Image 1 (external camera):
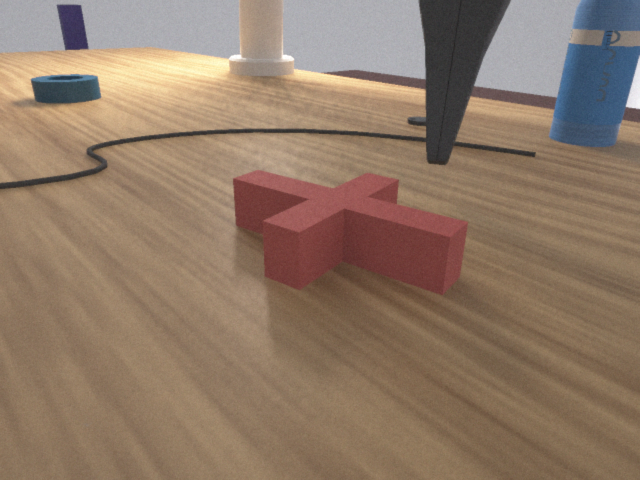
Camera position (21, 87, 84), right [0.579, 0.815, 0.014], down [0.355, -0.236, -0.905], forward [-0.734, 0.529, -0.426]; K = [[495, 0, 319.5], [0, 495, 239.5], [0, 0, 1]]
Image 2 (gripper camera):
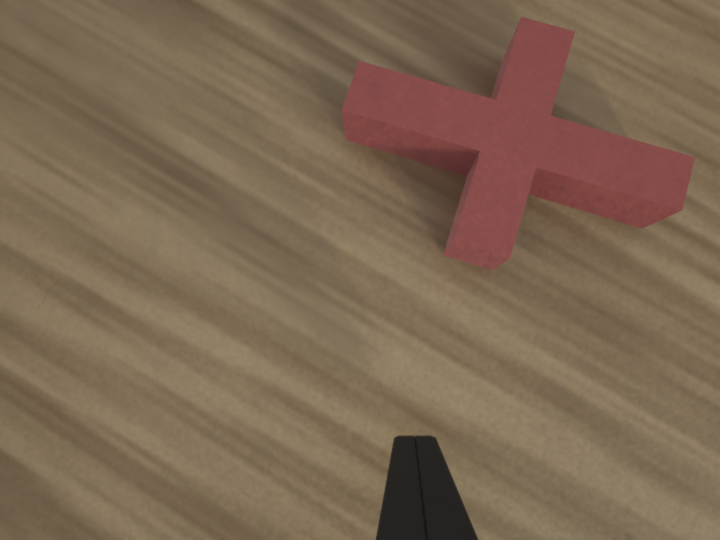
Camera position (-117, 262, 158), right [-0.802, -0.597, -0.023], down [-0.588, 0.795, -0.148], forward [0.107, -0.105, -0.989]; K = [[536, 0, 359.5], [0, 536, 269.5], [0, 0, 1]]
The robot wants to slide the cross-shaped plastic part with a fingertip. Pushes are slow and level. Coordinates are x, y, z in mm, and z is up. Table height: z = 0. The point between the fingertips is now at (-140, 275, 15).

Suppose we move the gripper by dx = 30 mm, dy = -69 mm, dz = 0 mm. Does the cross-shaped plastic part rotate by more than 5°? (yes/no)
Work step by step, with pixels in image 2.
The push goes from (414, 444) to (470, 169).
In image 2, it goes mostly up.
The center of mass is at (506, 147). Projected to the push's height, it's at (510, 142).
The push's line passes left of the center of mass.
Pushing up, left of the center of mass, turns it clockwise.
Answer: yes
